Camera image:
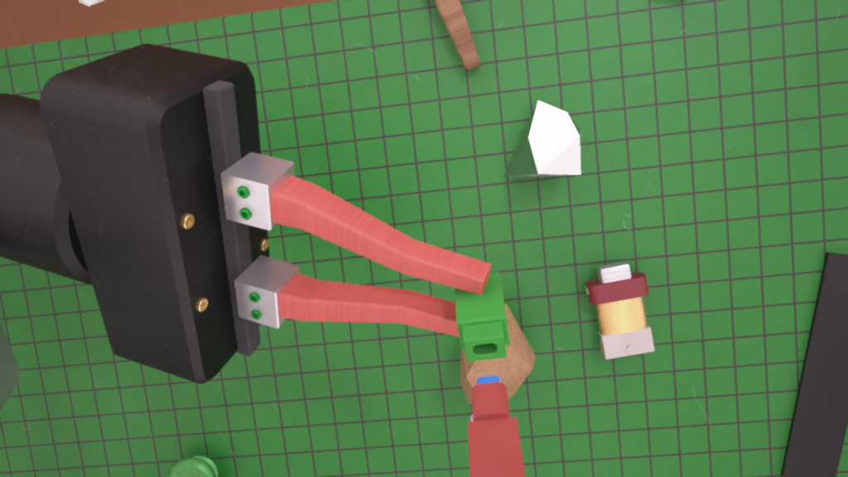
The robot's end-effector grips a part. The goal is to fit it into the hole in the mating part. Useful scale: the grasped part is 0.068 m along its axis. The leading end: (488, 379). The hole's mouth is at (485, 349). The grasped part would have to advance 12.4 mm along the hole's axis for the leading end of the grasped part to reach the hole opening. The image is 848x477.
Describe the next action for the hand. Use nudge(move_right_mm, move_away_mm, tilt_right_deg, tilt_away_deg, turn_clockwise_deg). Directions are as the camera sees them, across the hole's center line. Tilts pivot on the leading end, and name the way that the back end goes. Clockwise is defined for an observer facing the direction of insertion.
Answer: nudge(0.0, 0.0, 0, 0, 0)
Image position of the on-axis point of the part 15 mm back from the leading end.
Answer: (492, 422)
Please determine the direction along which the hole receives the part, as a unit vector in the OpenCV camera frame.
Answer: [0.03, -0.49, 0.87]
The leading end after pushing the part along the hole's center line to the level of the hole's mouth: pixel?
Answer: (485, 349)
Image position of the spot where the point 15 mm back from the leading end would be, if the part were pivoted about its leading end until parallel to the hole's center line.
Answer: (492, 422)
